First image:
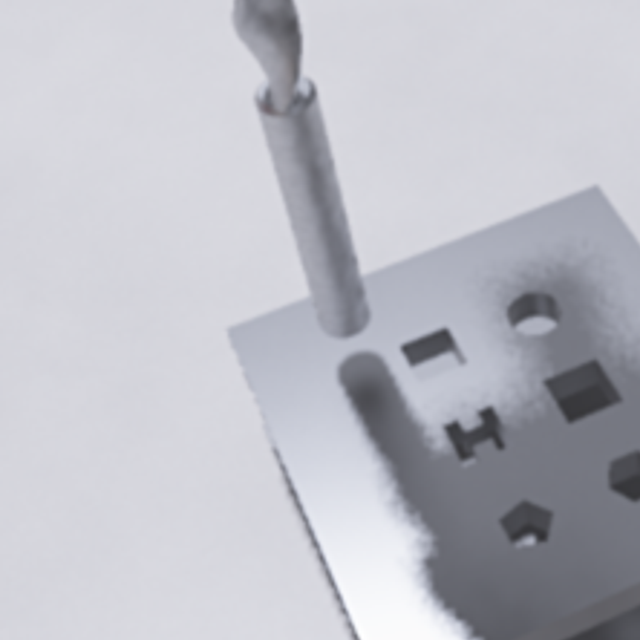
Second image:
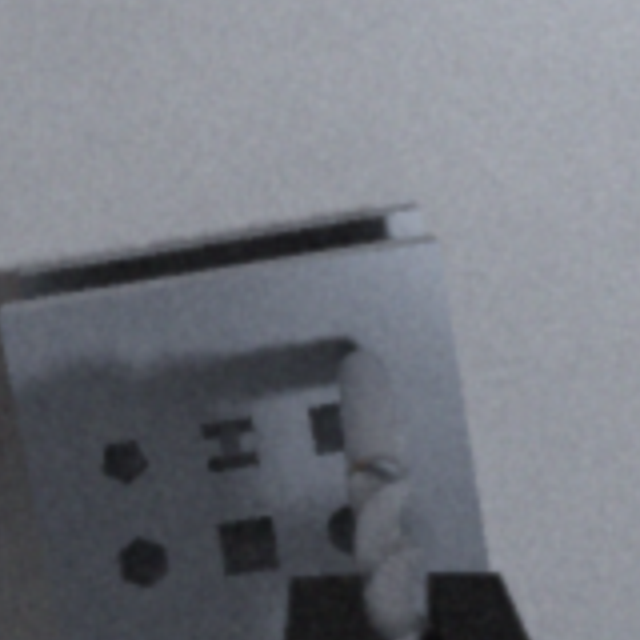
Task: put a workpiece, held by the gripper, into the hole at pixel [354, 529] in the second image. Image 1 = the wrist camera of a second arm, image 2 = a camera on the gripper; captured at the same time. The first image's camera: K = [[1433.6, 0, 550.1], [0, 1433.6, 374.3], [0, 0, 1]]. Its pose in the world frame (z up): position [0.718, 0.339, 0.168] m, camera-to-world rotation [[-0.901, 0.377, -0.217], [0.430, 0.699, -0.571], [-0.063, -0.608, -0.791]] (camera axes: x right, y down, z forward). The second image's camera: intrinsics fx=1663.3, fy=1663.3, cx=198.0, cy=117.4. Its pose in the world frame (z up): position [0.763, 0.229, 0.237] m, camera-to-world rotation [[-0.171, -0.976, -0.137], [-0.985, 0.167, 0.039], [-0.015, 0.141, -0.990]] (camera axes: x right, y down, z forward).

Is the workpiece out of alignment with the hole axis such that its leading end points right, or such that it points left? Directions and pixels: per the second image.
Right

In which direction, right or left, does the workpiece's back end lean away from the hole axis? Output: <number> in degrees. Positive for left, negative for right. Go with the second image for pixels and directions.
2.4

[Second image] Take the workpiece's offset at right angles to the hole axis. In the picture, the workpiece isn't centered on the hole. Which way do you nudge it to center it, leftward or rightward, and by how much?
Leftward, 5.7 mm

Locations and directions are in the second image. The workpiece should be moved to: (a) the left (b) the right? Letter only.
a

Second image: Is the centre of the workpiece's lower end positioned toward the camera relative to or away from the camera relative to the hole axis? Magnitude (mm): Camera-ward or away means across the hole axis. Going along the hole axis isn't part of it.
Toward, 22.8 mm

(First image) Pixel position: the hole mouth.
(534, 313)

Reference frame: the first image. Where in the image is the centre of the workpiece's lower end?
(345, 321)

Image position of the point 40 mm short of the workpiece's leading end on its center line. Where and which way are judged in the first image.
(281, 78)

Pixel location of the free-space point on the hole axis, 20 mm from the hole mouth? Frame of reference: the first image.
(521, 204)

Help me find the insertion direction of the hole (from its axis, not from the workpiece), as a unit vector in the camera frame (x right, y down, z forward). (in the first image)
[0.06, 0.61, 0.79]

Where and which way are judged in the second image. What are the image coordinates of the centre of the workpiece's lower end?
(362, 373)

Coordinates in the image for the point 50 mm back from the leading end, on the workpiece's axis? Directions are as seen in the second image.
(384, 529)

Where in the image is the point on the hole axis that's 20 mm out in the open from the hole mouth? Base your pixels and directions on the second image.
(366, 593)

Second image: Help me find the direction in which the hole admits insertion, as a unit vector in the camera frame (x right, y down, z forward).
[0.01, -0.14, 0.99]

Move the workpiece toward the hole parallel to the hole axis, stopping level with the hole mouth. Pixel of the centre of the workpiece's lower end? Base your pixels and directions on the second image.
(358, 357)

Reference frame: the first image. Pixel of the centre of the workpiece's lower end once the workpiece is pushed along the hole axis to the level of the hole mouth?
(355, 357)
